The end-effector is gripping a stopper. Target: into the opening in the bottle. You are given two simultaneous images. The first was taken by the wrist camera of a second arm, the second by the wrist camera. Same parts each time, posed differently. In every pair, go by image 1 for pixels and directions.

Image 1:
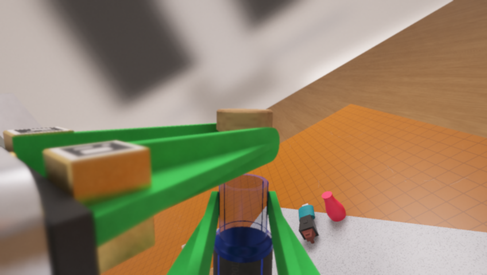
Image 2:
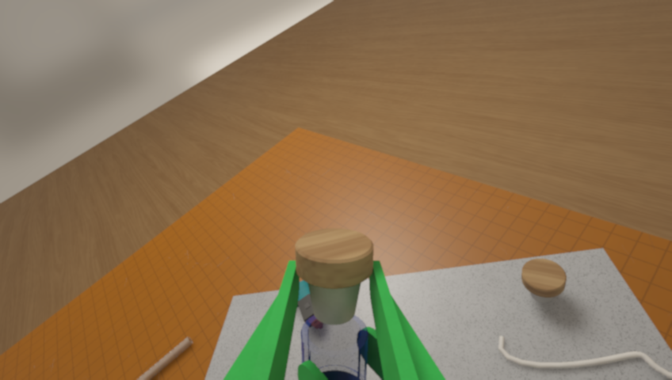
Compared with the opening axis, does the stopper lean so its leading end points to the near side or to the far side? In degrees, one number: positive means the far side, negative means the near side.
0
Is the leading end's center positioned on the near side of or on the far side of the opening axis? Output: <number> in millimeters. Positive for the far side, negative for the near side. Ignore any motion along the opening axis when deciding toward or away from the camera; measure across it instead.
0
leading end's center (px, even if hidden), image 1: (243, 164)
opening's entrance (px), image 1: (243, 181)
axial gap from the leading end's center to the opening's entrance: 11 mm

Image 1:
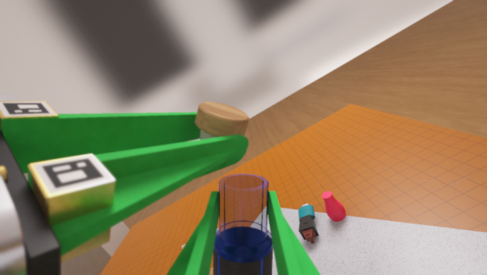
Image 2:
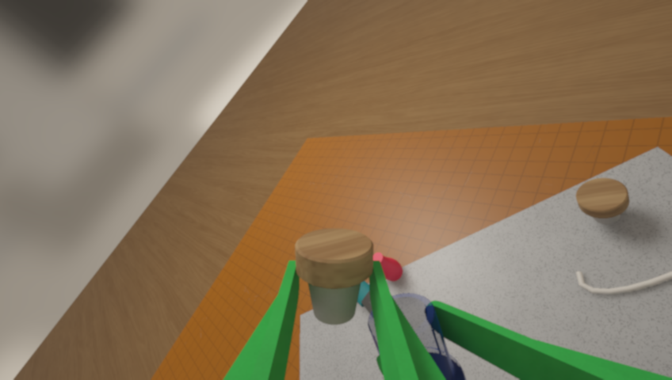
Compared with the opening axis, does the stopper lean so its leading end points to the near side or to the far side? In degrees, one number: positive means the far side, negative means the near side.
14
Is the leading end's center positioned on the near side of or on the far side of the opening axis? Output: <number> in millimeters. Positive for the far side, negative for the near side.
19
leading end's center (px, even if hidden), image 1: (212, 156)
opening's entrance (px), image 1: (243, 181)
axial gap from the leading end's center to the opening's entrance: 12 mm

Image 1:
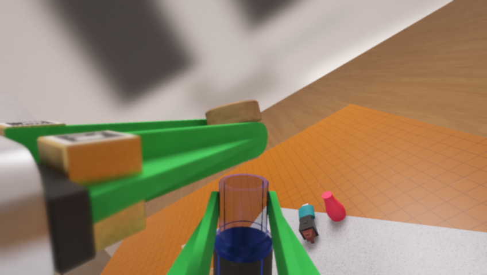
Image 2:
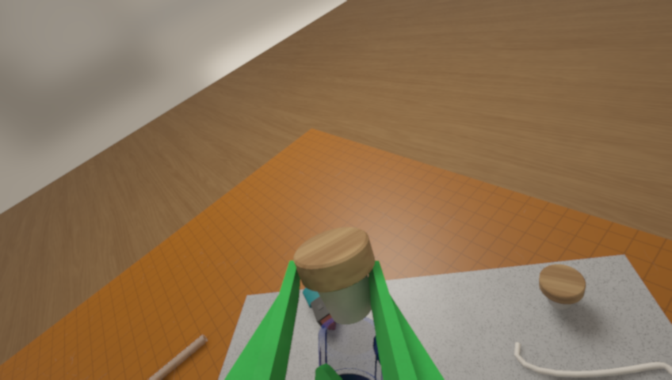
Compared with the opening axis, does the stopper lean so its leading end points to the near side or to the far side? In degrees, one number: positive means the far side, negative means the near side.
-9
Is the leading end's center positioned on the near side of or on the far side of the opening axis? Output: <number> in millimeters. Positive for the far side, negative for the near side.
0
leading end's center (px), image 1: (244, 160)
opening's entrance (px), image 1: (243, 181)
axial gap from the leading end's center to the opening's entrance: 14 mm
